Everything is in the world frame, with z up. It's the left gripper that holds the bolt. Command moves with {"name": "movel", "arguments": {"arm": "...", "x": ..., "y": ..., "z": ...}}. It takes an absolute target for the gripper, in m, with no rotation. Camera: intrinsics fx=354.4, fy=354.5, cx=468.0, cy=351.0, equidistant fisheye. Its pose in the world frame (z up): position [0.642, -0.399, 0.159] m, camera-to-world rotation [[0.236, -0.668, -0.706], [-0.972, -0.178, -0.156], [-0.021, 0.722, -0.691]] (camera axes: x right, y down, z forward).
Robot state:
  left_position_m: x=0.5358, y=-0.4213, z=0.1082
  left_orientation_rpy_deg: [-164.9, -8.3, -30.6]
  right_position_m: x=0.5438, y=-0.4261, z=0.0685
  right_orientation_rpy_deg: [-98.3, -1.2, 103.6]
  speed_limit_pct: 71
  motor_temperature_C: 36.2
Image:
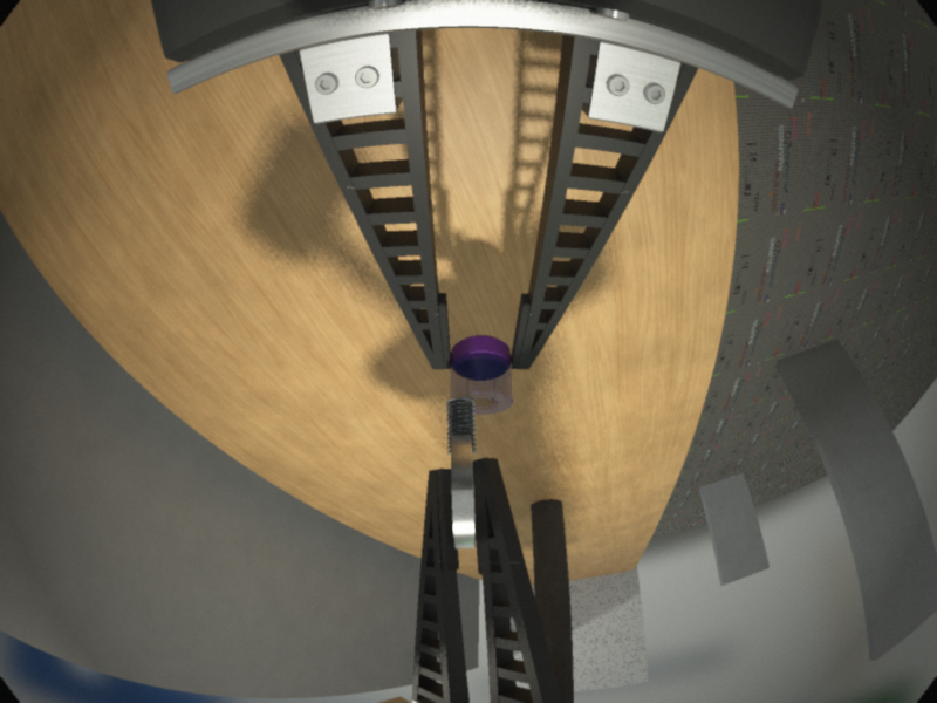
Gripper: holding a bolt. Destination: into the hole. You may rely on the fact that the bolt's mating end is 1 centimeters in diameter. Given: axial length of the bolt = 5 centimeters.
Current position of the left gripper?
x=0.5358, y=-0.4213, z=0.1082
